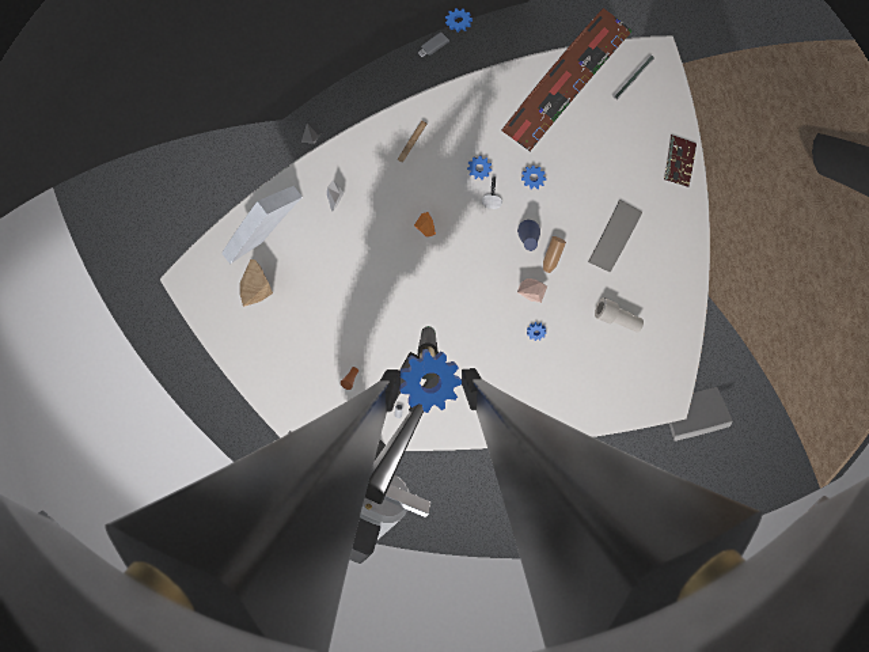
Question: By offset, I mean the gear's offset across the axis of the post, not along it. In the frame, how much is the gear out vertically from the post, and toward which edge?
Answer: 1.4 mm, toward the bottom edge
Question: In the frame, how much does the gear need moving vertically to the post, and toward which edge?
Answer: 1.4 mm, toward the top edge
